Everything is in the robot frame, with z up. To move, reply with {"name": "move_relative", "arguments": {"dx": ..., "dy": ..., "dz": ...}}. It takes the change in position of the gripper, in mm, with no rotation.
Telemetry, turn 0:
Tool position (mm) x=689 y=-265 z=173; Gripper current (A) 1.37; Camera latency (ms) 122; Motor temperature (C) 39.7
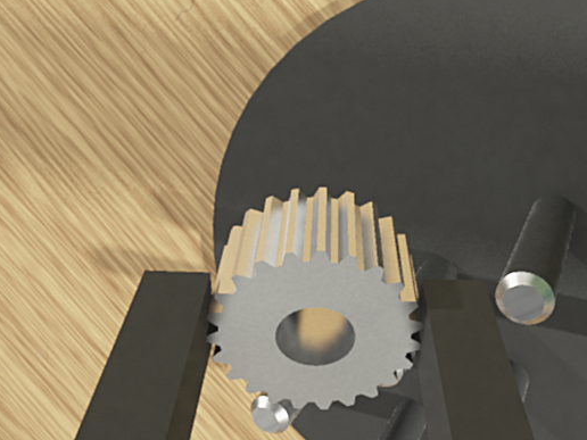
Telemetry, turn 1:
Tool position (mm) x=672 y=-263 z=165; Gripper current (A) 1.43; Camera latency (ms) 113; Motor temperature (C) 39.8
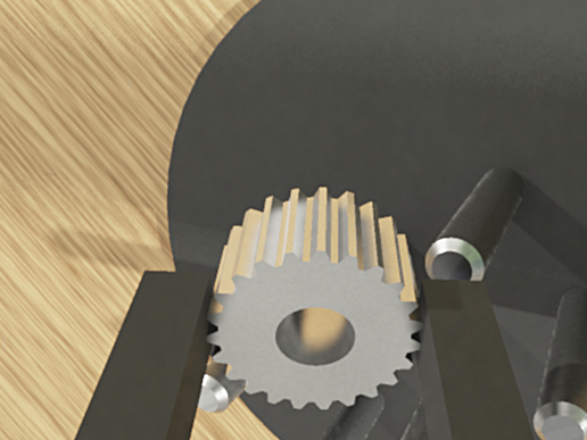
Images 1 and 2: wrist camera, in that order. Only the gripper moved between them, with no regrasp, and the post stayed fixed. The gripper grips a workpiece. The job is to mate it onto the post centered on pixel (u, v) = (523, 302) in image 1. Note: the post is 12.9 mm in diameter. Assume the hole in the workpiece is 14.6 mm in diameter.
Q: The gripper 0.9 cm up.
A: {"name": "move_relative", "arguments": {"dx": 0, "dy": 0, "dz": 9}}
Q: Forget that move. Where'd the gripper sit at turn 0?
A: x=689 y=-265 z=173
